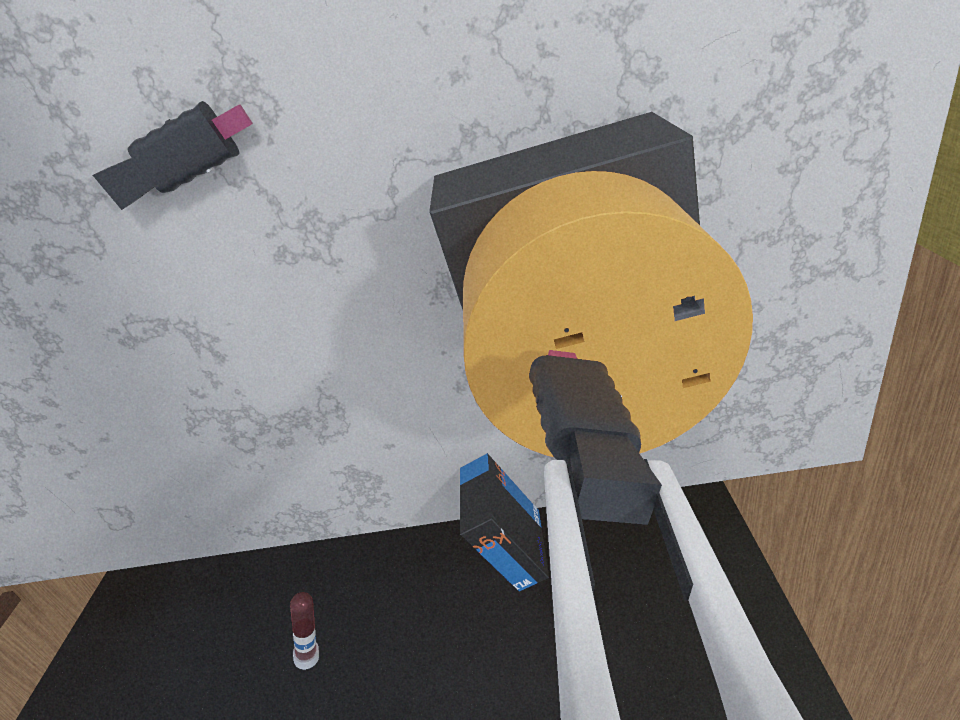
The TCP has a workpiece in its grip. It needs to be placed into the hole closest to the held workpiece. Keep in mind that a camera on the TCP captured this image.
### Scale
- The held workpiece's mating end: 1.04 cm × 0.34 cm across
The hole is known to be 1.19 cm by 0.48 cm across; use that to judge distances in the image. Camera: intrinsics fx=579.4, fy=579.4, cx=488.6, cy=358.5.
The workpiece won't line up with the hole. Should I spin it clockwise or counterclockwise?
Spin it 25° counterclockwise.
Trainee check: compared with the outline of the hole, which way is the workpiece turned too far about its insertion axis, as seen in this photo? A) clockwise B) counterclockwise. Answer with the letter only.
A
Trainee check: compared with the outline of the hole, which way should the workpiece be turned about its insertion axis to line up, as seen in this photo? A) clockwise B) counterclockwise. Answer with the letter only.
B
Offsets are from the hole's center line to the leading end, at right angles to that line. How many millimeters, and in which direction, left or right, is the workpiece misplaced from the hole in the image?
5 mm, left
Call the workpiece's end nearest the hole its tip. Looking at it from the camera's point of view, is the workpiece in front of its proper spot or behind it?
front
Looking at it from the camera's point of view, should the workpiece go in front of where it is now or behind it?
behind
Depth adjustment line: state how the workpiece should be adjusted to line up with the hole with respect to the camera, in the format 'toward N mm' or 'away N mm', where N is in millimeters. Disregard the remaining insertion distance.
away 2 mm
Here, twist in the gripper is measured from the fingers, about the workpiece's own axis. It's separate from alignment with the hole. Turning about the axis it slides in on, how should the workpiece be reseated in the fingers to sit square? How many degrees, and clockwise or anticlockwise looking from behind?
8 degrees anticlockwise
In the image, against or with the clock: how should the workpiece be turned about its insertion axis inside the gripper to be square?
against the clock
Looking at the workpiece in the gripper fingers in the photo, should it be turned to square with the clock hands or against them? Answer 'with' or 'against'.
against
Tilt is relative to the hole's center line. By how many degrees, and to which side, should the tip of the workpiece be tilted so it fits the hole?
2° to the right
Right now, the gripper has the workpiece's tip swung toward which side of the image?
Left
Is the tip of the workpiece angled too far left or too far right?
Too far left
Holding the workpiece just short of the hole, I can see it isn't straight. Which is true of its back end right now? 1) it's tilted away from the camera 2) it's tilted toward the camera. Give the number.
2
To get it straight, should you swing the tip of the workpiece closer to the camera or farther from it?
closer
